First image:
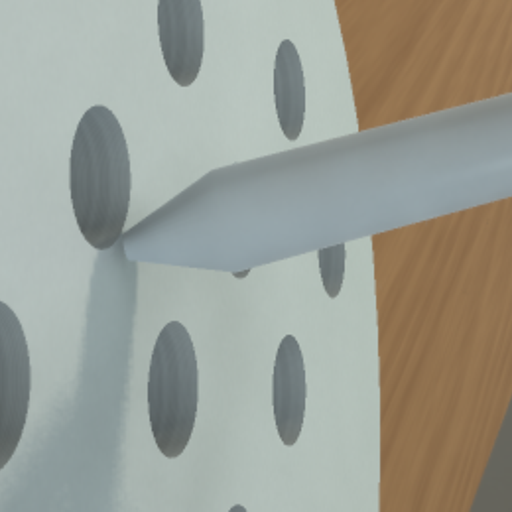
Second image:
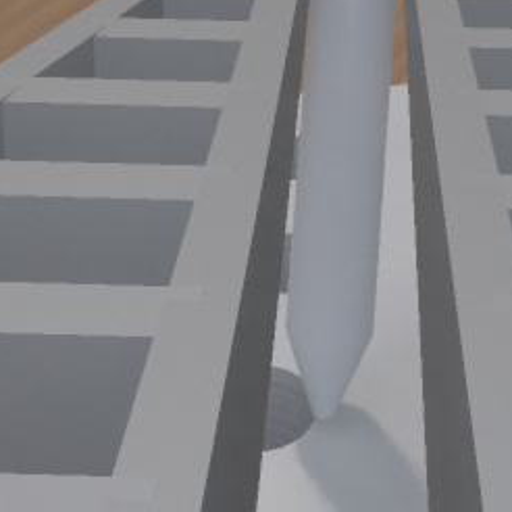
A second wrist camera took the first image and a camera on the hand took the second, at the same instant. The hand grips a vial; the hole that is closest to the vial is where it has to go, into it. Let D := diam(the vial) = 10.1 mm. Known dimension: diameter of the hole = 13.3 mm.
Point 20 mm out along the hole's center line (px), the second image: (260, 251)
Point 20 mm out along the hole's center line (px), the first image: (314, 158)
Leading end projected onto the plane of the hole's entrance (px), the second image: (323, 418)
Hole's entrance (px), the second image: (258, 406)
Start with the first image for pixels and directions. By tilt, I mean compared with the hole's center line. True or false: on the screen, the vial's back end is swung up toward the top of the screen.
True
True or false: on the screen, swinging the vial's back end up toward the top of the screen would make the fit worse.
True
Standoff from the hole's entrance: 0.6 mm
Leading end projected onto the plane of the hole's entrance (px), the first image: (119, 247)
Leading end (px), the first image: (125, 247)
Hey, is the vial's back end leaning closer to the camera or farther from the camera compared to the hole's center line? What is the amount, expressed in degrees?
Farther, 16.8°
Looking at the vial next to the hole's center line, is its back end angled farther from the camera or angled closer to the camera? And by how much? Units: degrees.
Farther, 16.8°
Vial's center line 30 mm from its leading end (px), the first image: (437, 163)
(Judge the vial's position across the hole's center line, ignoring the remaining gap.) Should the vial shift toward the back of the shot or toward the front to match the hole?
Toward the front
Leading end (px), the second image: (323, 414)
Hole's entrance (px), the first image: (101, 176)
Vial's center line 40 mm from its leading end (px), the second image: (349, 52)
